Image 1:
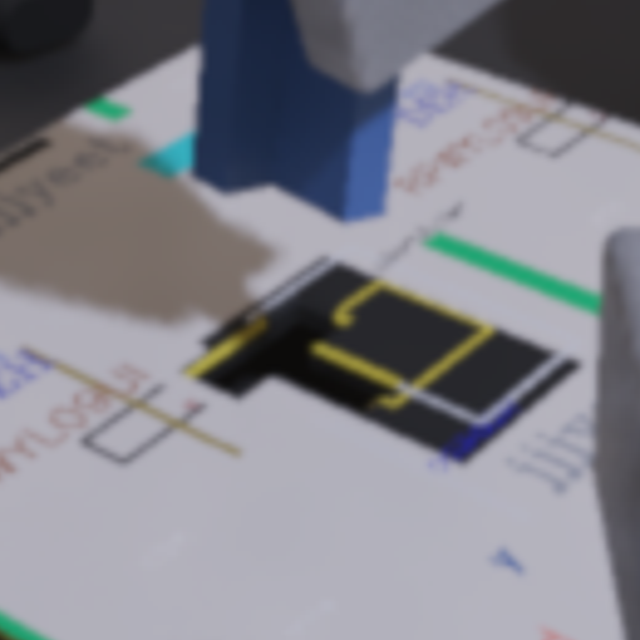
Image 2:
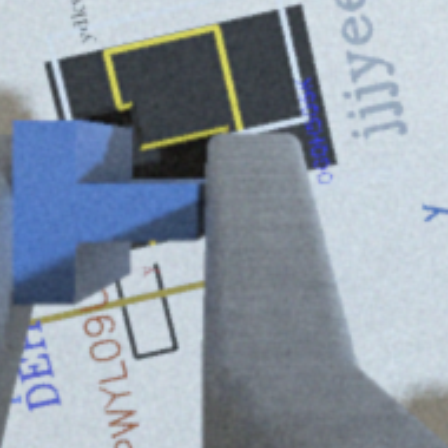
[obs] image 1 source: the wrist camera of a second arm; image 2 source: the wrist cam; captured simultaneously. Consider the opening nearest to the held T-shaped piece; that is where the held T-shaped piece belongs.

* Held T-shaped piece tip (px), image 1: (309, 191)
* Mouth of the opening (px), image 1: (310, 362)
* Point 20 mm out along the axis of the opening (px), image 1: (307, 131)
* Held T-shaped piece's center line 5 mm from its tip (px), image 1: (315, 126)
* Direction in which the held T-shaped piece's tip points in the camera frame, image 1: [-0.10, 0.94, 0.34]
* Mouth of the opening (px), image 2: (161, 169)
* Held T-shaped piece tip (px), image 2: (153, 201)
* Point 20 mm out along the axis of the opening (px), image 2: (151, 216)
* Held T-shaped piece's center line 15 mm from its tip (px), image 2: (128, 206)
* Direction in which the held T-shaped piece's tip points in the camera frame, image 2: [0.06, 0.04, 1.00]
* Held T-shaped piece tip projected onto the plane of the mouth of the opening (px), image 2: (161, 167)
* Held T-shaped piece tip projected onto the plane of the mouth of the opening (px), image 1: (311, 361)

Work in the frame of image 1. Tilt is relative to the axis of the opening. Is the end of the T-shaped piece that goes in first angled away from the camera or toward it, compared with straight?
toward

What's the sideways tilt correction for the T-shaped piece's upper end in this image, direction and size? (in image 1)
Left, 6°

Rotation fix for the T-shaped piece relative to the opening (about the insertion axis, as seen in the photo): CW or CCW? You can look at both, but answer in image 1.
CCW

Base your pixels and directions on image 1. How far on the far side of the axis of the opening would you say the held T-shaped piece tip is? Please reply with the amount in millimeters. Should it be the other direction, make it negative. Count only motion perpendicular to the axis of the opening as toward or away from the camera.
0

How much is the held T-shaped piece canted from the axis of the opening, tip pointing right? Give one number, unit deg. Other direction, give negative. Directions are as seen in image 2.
4
